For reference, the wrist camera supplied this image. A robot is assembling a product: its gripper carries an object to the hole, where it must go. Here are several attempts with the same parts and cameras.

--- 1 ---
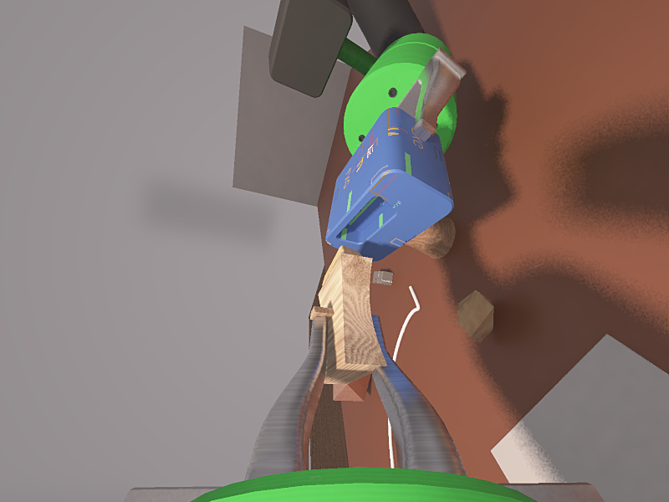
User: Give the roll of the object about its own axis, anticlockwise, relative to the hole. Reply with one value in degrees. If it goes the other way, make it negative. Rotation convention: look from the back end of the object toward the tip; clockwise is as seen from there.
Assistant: 10.5
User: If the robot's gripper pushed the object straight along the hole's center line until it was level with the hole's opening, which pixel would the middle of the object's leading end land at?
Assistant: (344, 245)
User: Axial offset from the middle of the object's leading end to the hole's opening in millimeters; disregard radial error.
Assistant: 11.3 mm

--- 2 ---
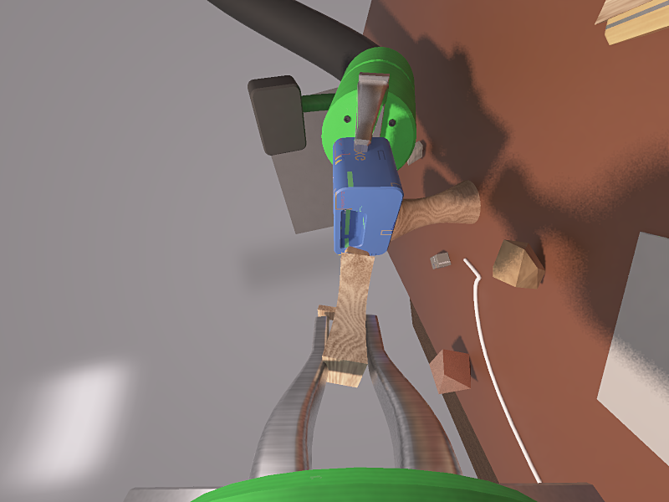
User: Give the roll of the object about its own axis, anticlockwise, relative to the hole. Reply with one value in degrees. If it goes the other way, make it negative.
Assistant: -0.5
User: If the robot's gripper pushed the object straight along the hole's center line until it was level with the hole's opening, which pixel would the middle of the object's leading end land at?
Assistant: (353, 226)
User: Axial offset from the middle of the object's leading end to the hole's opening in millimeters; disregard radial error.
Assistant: 26.0 mm

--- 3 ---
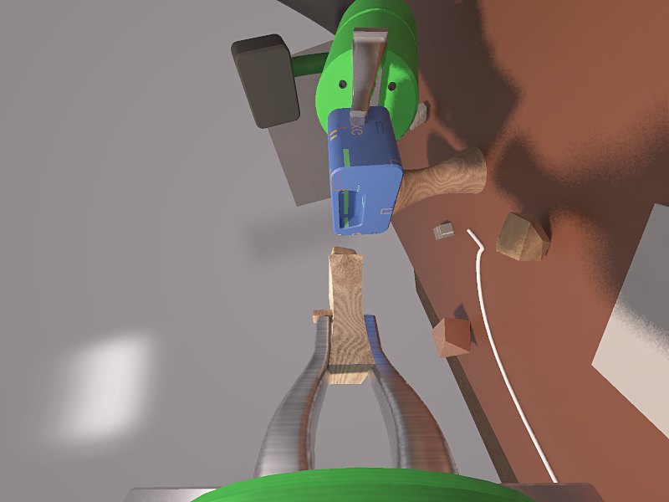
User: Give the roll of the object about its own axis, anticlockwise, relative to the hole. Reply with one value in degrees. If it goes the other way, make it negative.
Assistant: -3.7
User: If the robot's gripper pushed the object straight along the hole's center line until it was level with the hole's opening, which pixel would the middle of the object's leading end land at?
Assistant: (339, 212)
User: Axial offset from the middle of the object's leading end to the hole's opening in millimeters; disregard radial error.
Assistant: 31.9 mm

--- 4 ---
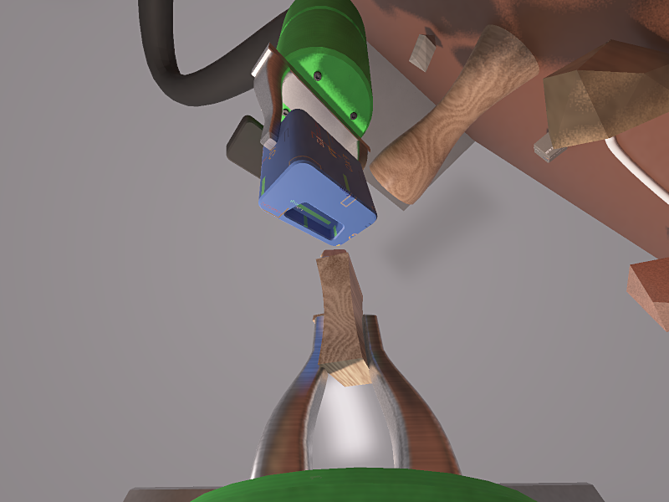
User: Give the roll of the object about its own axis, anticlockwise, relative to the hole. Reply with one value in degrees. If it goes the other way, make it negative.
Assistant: -30.1
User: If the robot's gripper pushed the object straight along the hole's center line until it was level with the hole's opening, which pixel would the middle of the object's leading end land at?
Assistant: (334, 231)
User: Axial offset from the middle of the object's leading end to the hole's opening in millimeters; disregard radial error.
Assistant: 22.5 mm

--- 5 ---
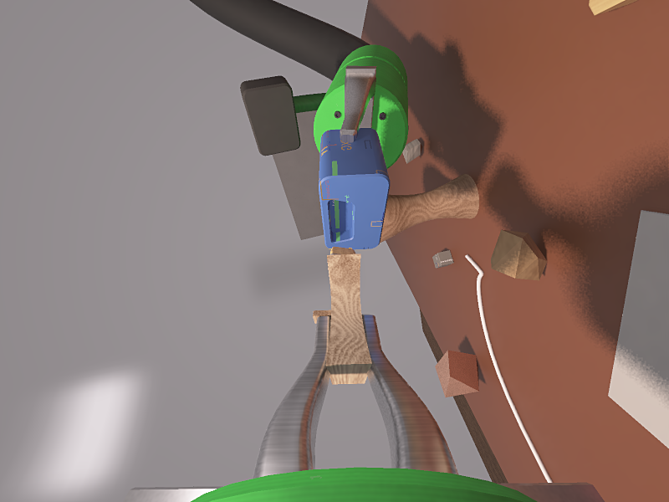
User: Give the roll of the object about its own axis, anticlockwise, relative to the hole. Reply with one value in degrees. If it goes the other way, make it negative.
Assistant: 0.0
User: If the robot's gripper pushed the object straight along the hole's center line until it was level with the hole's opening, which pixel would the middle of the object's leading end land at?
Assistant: (341, 223)
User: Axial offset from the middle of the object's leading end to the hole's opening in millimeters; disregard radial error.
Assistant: 27.7 mm
